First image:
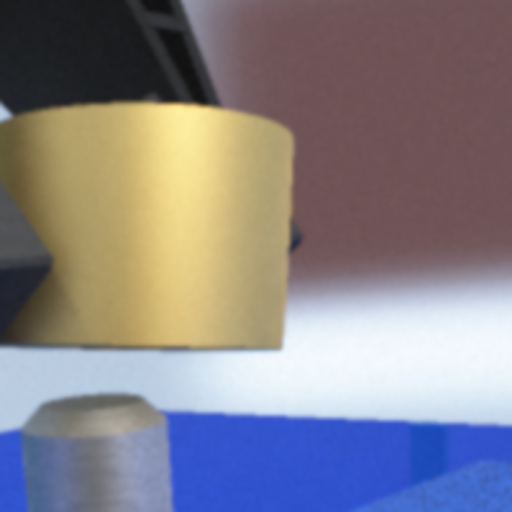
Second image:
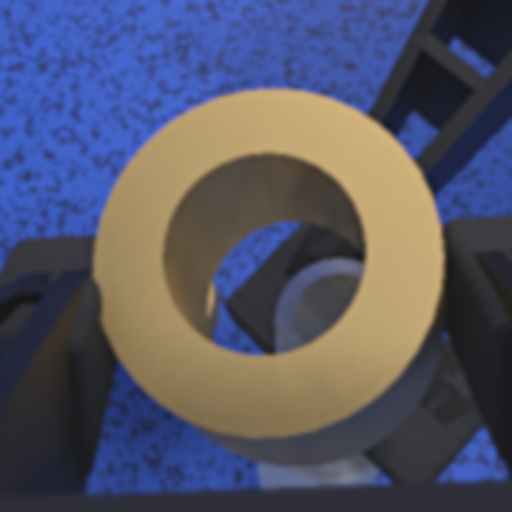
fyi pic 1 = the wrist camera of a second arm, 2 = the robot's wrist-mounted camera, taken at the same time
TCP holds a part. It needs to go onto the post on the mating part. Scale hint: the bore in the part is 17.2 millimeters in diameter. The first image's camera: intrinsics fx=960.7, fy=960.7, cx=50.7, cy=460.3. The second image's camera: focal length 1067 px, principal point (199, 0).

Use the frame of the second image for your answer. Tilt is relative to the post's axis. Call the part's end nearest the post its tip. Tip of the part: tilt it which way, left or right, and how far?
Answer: 8° to the left
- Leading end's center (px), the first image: (127, 350)
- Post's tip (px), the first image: (91, 401)
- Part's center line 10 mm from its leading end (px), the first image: (129, 244)
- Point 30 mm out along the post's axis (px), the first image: (66, 62)
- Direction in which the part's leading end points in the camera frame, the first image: [-0.02, 0.99, 0.11]
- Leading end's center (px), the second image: (293, 306)
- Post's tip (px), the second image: (343, 320)
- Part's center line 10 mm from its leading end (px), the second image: (278, 279)
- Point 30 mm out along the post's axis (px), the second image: (362, 225)
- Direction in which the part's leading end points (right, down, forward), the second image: [0.21, 0.49, 0.85]
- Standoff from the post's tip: 4.2 mm
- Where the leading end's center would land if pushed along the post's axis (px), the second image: (293, 316)
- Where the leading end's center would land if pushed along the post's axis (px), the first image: (130, 393)

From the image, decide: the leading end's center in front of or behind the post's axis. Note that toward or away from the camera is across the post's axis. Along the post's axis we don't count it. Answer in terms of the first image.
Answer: Behind

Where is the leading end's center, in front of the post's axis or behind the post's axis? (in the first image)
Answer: Behind

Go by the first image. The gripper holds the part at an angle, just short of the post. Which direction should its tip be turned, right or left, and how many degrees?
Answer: Right, 5 degrees

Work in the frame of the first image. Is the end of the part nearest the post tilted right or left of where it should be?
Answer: left
